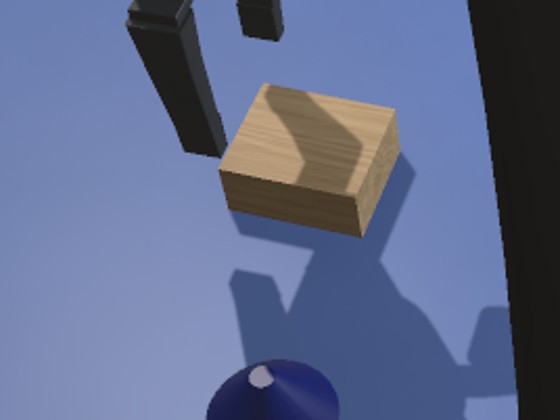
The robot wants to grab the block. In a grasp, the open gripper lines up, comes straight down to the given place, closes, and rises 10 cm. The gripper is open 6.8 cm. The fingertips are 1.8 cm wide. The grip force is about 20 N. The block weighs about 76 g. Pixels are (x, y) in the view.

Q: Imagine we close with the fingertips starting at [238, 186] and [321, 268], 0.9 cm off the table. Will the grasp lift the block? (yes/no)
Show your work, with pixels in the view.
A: Way in: a finger hits the block at [220, 164].
Answer: no
